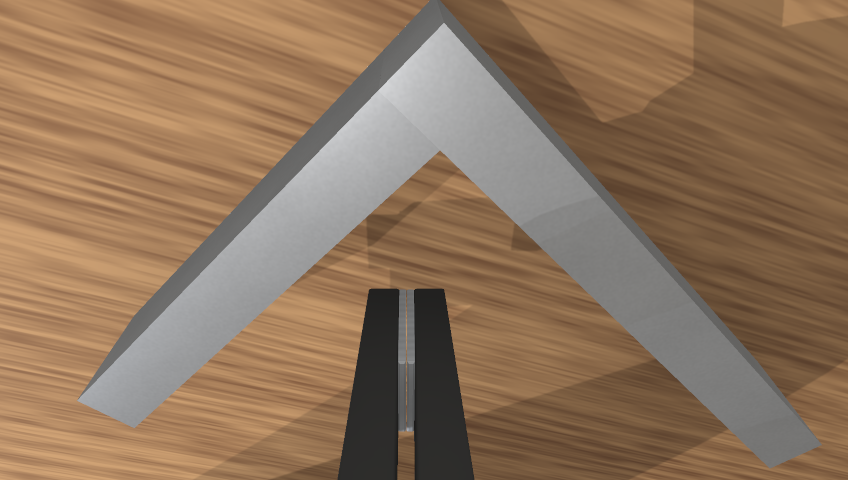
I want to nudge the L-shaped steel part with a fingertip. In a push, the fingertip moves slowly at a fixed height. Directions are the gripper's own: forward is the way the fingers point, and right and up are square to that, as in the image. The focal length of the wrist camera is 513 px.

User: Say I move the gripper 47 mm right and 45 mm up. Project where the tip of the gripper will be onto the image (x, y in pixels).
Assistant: [649, 145]

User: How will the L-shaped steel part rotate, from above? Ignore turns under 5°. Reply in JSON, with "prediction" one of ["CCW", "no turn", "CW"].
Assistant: {"prediction": "no turn"}
